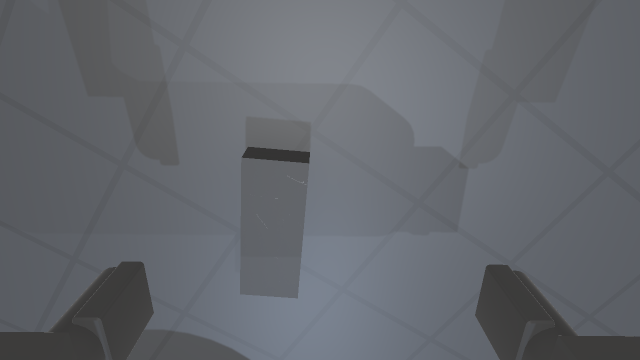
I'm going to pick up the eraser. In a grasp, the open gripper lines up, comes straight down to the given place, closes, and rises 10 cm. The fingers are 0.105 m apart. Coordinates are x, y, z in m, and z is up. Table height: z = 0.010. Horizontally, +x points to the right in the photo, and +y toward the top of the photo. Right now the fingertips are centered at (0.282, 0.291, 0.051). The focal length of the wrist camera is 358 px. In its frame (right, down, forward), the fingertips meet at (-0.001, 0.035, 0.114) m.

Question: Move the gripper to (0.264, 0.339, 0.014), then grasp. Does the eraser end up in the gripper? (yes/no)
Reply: no

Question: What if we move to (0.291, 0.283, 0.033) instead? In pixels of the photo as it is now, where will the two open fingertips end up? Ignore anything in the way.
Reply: (198, 273) and (479, 276)

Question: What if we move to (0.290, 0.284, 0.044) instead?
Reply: (183, 291) and (487, 294)

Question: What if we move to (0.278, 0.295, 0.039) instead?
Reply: (149, 257) and (453, 260)

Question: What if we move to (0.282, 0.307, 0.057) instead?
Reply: (130, 256) and (497, 259)

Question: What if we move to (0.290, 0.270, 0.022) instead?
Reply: (207, 282) and (458, 284)

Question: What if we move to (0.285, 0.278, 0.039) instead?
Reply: (177, 297) and (466, 299)

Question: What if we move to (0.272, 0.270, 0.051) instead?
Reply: (128, 338) and (437, 340)

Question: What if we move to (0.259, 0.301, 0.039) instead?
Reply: (90, 241) and (400, 244)
